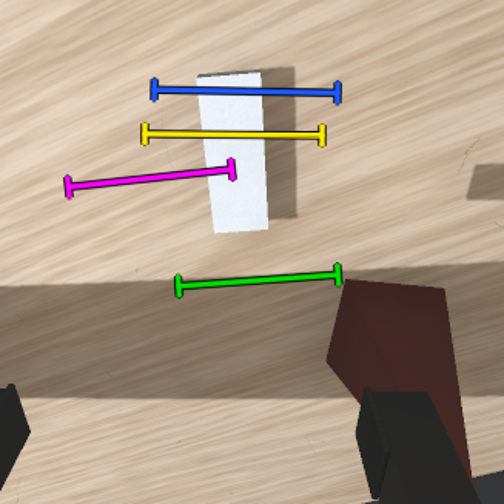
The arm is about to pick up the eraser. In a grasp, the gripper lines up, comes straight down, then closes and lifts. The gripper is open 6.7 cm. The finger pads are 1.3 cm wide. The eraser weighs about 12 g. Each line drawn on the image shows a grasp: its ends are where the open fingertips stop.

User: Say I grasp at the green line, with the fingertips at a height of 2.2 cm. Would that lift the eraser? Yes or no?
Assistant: No
